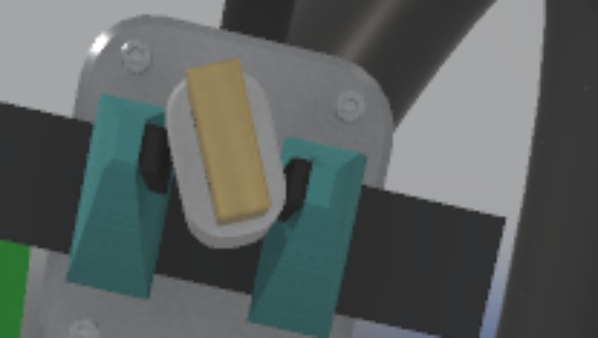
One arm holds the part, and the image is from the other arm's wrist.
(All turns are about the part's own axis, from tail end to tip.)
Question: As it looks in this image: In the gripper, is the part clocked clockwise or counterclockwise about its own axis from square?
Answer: counterclockwise
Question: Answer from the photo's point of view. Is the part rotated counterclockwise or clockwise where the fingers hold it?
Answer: counterclockwise
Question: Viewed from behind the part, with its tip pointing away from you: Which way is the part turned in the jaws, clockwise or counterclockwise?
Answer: clockwise
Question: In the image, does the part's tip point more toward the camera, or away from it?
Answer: toward
